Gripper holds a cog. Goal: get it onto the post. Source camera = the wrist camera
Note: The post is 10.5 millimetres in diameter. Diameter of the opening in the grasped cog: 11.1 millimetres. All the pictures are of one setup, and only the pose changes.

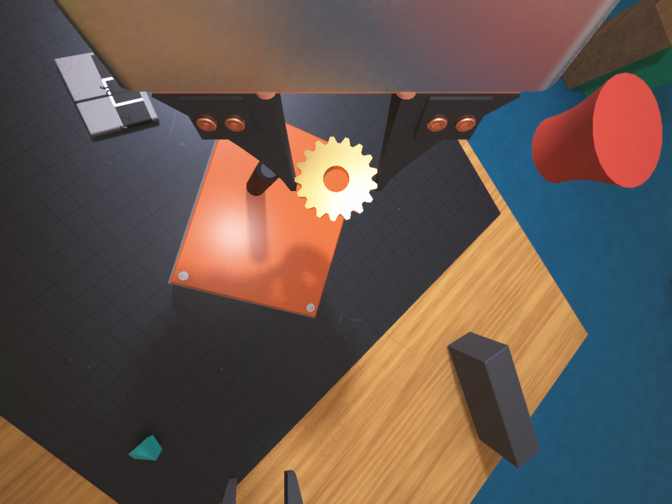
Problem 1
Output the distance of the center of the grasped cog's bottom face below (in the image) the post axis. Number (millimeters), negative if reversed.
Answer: 5
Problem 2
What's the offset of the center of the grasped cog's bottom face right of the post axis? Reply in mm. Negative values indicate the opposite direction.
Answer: 28
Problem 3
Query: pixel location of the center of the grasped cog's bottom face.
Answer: (336, 181)
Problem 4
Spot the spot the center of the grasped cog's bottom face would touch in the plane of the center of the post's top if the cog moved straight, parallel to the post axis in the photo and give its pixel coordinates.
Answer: (331, 184)

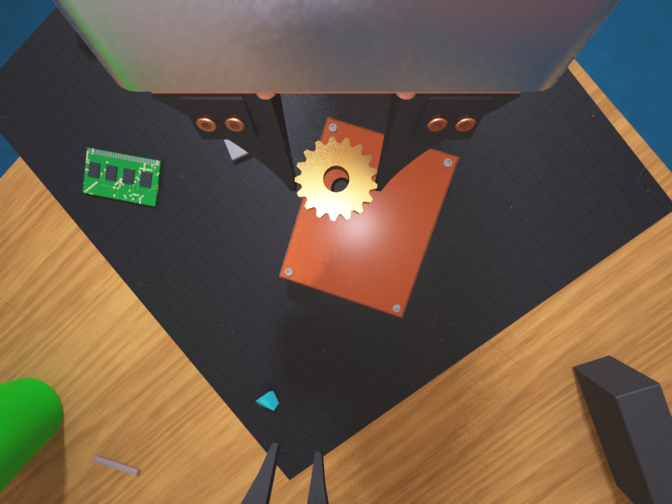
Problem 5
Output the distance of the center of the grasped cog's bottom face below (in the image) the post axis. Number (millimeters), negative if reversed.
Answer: -1
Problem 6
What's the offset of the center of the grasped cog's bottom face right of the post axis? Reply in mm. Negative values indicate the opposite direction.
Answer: -1
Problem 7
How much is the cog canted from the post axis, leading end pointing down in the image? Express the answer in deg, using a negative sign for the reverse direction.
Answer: 2.3
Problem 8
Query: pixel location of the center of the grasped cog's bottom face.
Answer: (336, 181)
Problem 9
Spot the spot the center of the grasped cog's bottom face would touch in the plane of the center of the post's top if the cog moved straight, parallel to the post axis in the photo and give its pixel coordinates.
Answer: (338, 185)

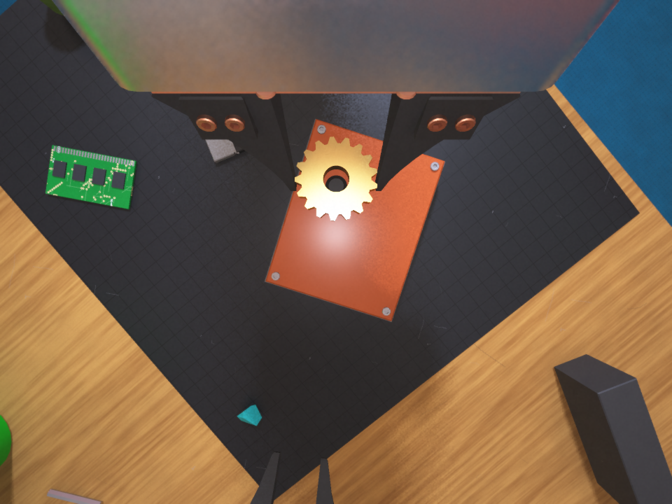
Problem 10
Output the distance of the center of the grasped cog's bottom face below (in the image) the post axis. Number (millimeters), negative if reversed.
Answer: 0
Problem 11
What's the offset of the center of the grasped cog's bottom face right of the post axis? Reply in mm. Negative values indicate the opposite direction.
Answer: 0
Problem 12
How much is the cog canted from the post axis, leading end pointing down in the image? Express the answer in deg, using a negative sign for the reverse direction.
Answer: 0.0
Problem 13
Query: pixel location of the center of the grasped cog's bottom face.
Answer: (336, 182)
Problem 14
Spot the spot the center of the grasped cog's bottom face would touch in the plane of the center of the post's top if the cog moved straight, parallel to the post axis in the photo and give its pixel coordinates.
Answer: (336, 185)

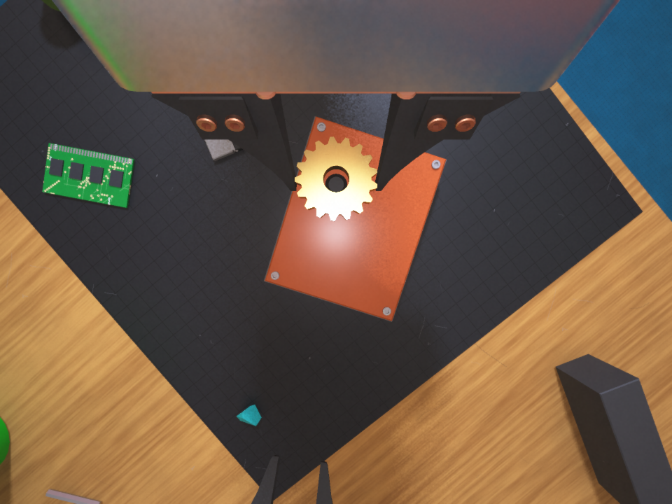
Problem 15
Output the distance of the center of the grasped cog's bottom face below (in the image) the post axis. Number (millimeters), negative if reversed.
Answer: 0
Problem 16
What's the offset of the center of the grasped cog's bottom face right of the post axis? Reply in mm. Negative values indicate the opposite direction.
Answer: 0
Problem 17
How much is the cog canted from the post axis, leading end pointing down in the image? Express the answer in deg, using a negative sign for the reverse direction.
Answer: 0.0
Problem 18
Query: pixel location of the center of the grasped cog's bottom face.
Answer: (336, 181)
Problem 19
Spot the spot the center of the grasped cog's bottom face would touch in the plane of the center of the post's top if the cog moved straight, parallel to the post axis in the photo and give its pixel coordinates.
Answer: (336, 184)
